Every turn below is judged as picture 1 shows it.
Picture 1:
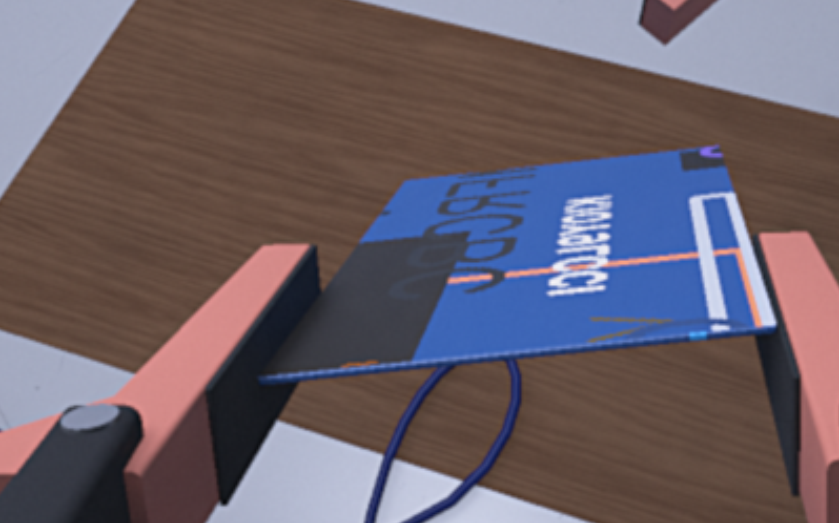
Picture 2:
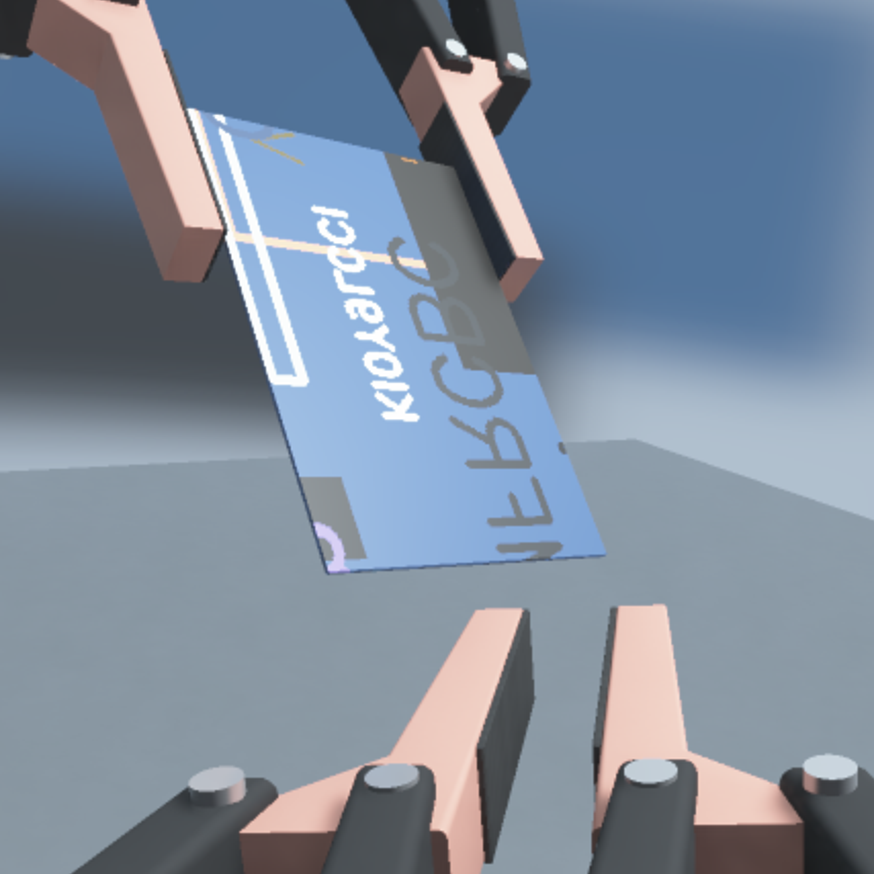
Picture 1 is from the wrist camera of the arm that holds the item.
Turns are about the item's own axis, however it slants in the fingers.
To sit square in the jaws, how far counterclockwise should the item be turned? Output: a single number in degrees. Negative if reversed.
-5
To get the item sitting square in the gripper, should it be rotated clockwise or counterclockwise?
clockwise
